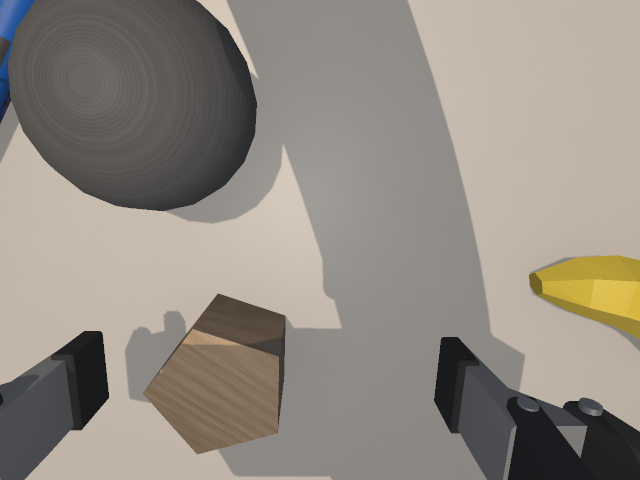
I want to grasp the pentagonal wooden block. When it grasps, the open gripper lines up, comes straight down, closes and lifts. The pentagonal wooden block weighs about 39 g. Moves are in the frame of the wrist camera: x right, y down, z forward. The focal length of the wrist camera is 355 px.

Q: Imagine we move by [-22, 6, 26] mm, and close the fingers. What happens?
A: It's held firmly, and lifts cleanly.

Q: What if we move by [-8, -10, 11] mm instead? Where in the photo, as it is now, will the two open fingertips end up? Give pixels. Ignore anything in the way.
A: [102, 327] and [405, 332]
